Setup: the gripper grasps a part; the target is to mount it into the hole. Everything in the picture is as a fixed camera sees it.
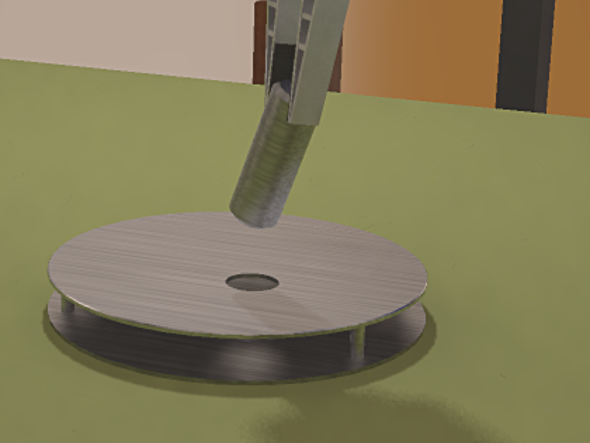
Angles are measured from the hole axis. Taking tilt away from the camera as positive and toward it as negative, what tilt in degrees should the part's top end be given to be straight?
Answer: +14°
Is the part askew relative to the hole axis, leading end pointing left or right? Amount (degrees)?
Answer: left, 17°
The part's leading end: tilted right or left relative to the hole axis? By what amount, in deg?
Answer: left, 17°
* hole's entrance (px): (252,282)
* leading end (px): (252,217)
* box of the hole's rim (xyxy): [225, 273, 279, 291]
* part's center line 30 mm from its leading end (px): (278,147)
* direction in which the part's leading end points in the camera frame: [-0.29, 0.85, 0.44]
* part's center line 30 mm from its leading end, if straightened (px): (254,136)
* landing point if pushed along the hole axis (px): (250,283)
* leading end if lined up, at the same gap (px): (254,216)
